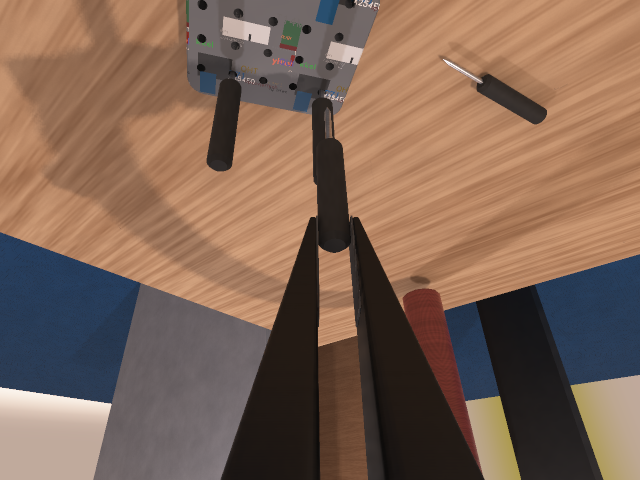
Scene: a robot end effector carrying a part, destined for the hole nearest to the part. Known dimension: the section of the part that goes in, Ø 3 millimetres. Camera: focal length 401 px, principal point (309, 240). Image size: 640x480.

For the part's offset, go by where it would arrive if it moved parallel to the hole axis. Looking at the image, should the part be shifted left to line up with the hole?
No
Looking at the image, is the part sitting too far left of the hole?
Yes
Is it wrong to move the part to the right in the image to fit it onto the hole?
No
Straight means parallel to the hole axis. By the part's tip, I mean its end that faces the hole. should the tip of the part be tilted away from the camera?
no
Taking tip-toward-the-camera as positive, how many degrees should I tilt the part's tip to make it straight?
8 degrees
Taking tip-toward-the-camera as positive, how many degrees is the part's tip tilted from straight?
-8 degrees
